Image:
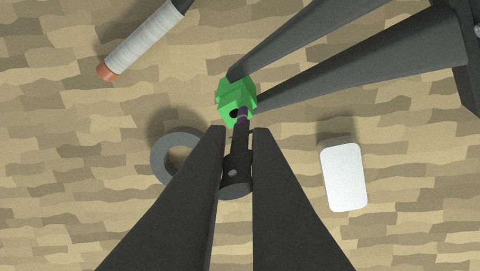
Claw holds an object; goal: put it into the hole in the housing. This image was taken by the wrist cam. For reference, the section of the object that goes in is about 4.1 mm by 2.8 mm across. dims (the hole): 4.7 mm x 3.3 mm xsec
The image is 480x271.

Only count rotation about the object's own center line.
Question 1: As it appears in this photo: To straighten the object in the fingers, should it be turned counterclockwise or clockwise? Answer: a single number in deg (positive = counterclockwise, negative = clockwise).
-26
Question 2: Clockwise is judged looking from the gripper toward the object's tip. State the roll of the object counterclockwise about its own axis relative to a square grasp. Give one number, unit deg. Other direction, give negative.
26
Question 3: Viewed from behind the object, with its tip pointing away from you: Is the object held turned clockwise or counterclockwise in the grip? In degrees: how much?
26 degrees counterclockwise
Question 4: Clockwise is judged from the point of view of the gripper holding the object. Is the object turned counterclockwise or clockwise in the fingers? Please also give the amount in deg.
26 degrees counterclockwise
